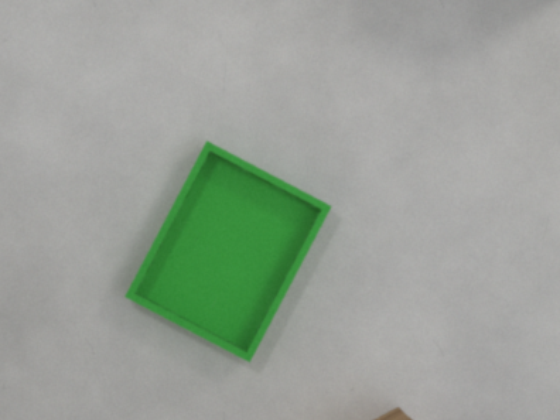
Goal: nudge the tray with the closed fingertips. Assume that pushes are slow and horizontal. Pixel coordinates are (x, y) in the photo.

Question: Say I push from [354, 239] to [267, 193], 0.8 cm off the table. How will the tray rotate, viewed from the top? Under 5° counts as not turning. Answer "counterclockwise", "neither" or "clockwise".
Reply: counterclockwise
